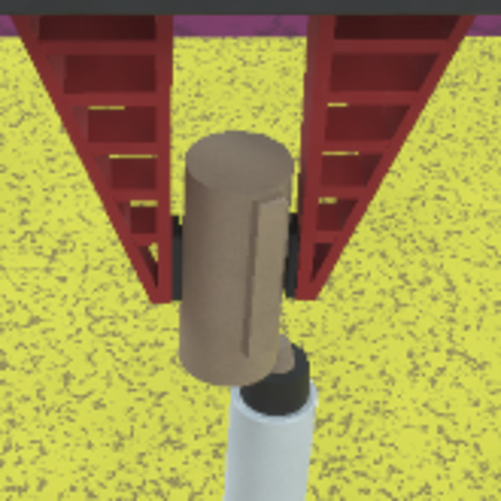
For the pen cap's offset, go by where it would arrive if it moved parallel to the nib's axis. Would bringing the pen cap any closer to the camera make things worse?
Yes

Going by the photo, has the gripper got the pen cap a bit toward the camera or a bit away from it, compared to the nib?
A bit toward the camera, 11.1 mm.

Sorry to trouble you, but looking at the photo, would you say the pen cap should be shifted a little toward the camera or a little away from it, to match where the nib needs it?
away

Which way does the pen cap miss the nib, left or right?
left

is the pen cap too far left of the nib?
yes
